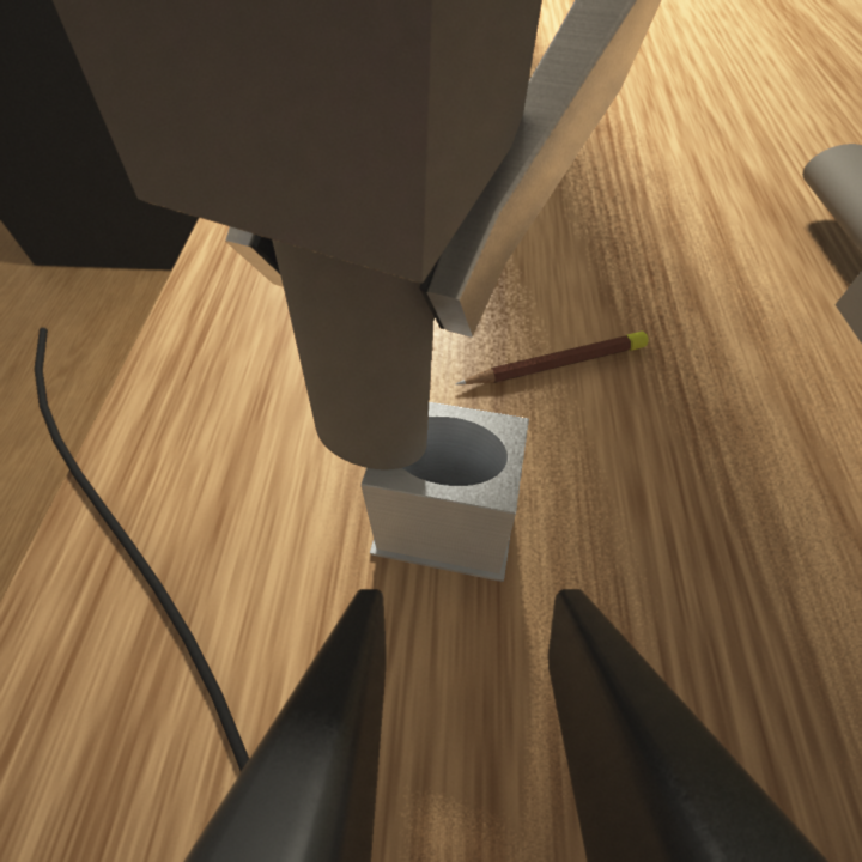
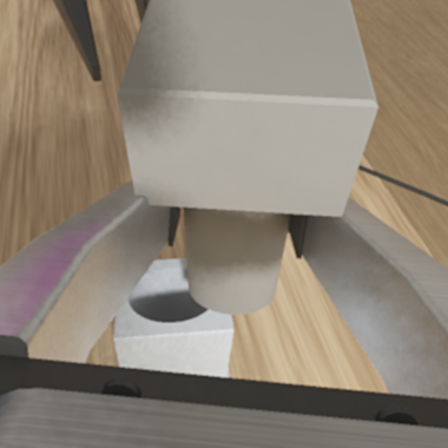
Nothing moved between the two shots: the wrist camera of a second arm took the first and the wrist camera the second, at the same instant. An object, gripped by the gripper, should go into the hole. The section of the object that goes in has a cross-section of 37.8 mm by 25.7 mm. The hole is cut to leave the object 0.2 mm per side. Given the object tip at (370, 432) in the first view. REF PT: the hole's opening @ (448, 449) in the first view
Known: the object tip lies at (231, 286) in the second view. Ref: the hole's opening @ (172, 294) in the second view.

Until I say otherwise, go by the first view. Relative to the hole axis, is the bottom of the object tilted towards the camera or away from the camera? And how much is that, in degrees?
towards, 1°

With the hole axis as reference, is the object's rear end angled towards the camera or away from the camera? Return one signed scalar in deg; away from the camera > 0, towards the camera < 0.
1

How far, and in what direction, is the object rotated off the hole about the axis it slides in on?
10 degrees clockwise

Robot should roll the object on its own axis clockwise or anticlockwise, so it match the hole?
anticlockwise

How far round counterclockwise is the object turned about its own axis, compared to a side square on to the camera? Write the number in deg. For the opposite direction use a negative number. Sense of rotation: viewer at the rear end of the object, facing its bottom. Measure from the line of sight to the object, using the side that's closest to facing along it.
-30

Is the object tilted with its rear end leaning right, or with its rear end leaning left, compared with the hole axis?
right

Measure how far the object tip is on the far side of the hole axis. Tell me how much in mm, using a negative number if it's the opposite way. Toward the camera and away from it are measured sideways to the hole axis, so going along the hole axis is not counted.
7.1

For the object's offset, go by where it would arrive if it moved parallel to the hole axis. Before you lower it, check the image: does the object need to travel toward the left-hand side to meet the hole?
No
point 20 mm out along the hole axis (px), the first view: (449, 412)
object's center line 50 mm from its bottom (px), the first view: (360, 314)
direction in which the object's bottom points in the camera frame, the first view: [-0.04, 0.59, 0.81]
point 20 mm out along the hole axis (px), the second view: (172, 268)
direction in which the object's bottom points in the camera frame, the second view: [0.00, 0.69, 0.72]
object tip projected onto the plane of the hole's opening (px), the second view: (231, 289)
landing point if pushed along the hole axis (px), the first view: (371, 437)

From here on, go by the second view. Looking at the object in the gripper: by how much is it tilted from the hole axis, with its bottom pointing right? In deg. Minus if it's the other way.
2

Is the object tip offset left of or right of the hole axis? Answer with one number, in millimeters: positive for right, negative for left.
25.2

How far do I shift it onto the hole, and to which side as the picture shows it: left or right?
25.2 mm to the left
